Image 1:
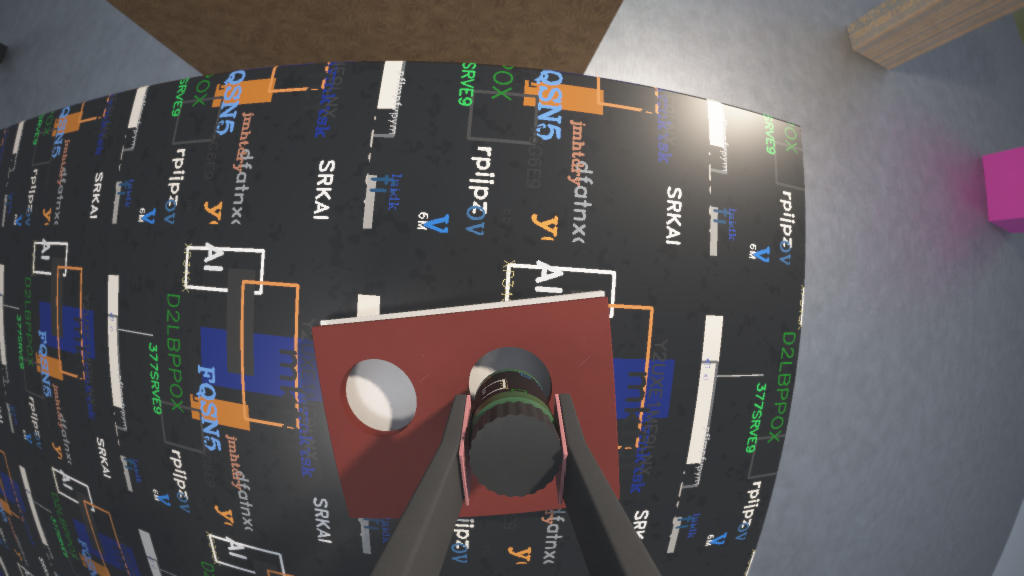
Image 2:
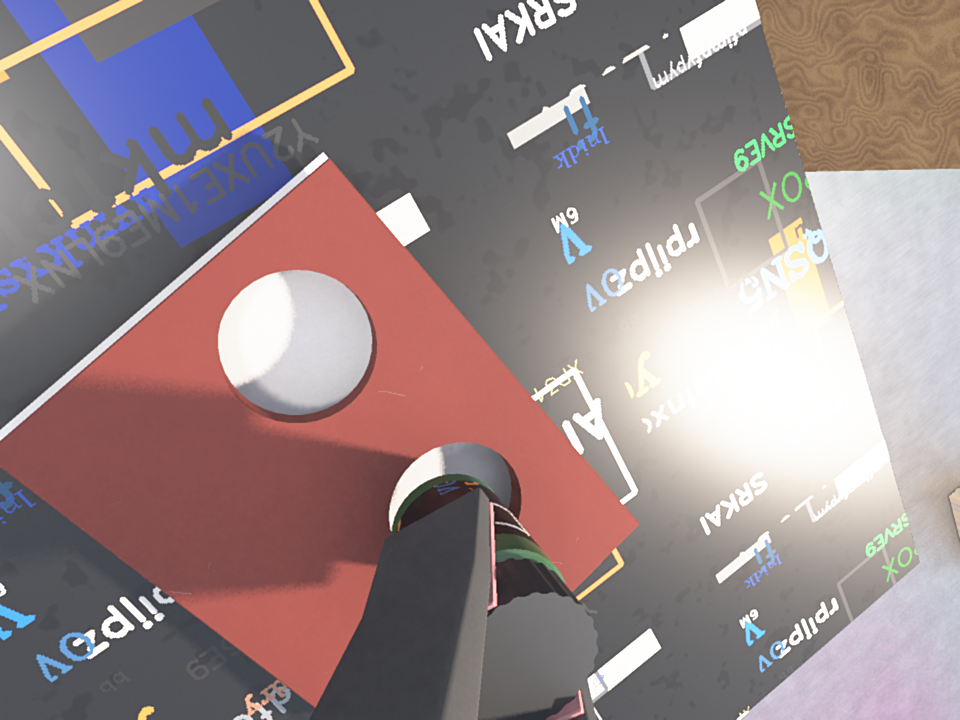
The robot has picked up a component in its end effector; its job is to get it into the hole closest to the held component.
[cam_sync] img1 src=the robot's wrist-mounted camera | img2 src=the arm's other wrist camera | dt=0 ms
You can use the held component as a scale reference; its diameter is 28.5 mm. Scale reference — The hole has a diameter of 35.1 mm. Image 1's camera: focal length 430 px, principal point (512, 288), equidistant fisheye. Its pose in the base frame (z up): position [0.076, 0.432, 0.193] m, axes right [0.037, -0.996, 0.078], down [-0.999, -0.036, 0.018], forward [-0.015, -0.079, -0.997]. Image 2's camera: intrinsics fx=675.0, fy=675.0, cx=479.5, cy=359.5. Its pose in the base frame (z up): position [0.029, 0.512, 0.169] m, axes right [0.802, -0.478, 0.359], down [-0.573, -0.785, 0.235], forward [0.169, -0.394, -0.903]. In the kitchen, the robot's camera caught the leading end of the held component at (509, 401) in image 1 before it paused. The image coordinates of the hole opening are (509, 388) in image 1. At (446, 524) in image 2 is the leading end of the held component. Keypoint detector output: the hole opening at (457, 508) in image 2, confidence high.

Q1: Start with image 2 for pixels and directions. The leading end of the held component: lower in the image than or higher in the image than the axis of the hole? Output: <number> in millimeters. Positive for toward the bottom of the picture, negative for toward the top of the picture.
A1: 2.5

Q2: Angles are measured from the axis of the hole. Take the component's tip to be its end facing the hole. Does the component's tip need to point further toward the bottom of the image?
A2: Yes
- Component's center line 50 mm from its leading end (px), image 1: (515, 451)
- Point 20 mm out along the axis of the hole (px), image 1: (509, 402)
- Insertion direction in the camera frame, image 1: [0.00, -0.03, 1.00]
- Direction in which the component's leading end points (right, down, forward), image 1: [-0.04, -0.05, 1.00]
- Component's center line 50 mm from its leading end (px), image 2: (520, 647)
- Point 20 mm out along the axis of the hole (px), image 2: (482, 542)
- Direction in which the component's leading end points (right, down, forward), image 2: [-0.32, -0.22, 0.92]
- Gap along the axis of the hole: 2.7 mm
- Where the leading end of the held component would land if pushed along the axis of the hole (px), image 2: (443, 519)
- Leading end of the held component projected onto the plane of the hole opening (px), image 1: (509, 399)

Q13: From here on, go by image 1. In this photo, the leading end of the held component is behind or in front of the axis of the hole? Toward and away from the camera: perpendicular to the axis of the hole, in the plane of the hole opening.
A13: Behind

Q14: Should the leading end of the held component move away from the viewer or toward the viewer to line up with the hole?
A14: Toward

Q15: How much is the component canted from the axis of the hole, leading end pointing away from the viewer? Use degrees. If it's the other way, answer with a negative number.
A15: -1.1
